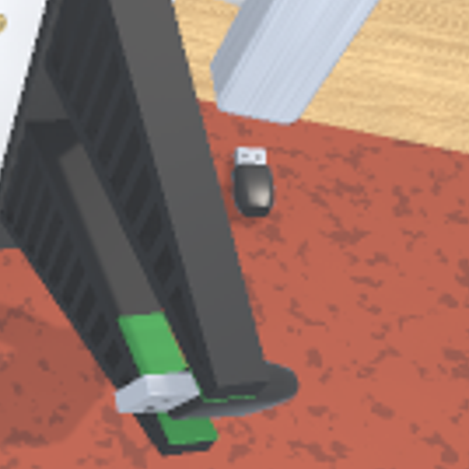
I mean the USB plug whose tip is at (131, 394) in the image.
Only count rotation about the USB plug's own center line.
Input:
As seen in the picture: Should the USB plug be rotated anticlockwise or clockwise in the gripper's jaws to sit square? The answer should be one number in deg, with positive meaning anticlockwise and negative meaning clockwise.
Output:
15
